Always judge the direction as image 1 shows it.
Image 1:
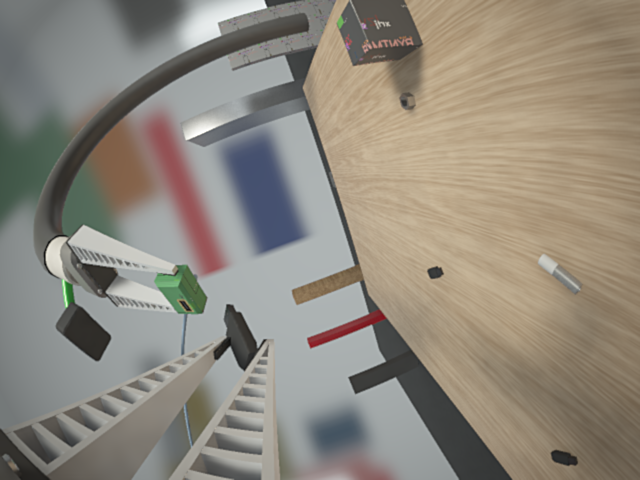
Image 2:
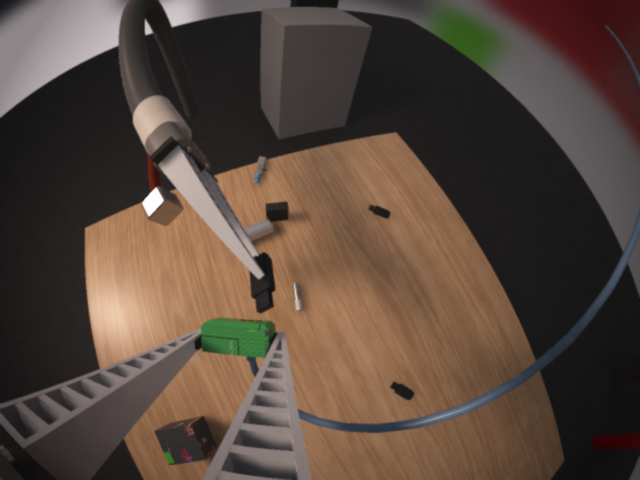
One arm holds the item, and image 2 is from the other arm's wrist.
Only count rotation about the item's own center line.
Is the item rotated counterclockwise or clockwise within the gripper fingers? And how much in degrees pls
Clockwise, 22.3°
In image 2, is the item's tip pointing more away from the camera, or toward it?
Toward
